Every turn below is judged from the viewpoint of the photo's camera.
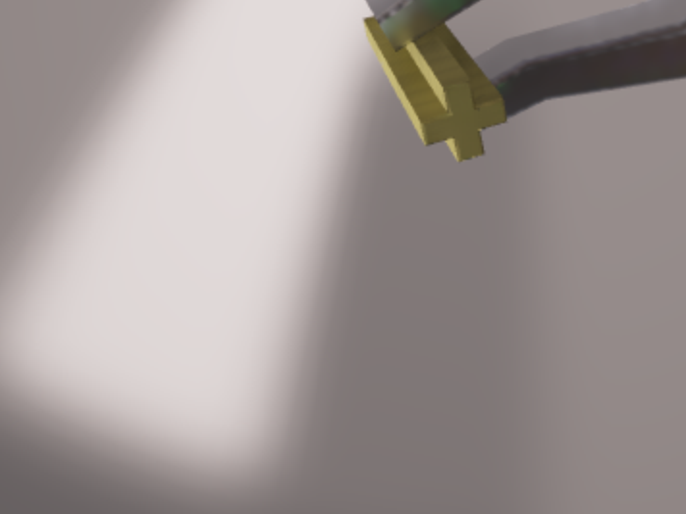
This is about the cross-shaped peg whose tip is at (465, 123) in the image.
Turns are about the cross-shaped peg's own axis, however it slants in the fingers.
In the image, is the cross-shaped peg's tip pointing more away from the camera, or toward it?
toward
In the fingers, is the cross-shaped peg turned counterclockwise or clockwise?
clockwise
